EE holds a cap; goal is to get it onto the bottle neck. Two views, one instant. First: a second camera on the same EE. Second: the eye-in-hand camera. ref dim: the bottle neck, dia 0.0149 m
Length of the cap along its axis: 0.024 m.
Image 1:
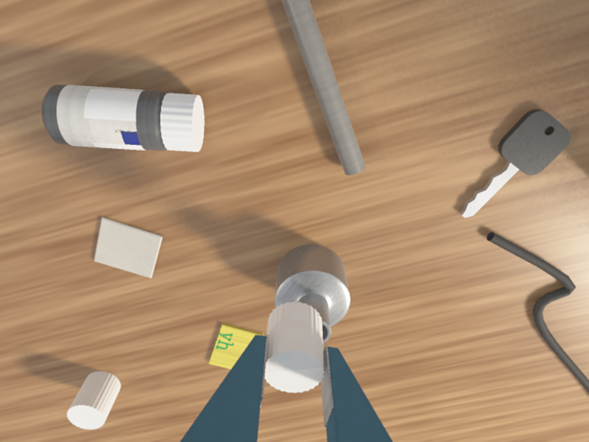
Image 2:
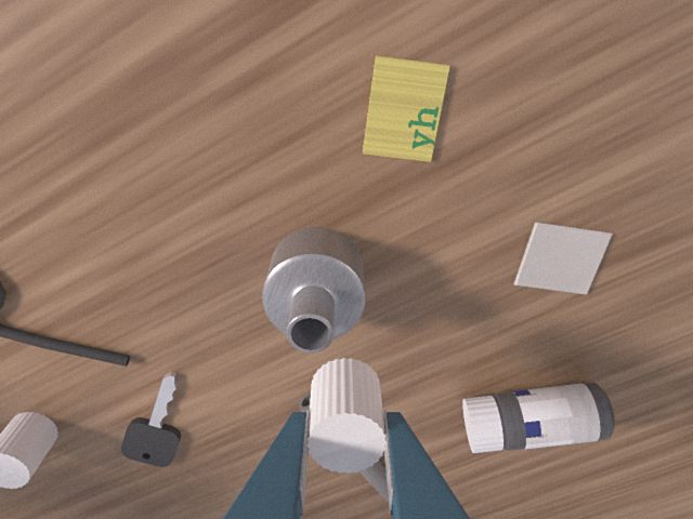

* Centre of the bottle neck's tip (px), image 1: [313, 333]
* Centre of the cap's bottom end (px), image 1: [294, 322]
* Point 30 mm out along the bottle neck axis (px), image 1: [317, 391]
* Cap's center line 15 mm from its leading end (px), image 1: [294, 351]
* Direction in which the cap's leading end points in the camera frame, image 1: [0.02, -0.49, 0.87]
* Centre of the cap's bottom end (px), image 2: [345, 386]
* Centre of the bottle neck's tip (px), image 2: [310, 334]
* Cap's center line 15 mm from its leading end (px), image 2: [346, 420]
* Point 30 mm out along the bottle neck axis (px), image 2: [303, 400]
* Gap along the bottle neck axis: 9.7 mm
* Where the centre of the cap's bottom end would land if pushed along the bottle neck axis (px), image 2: [345, 366]
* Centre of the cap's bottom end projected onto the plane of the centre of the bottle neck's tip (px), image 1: [295, 306]
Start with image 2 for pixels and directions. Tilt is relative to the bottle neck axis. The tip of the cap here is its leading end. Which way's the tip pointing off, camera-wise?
Away from the camera.
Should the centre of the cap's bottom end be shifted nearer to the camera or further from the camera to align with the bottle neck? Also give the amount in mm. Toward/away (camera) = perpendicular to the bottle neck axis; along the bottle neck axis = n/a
11.9 mm nearer
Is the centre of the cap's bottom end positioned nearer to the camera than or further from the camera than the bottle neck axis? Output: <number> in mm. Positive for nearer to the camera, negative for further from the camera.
-11.9
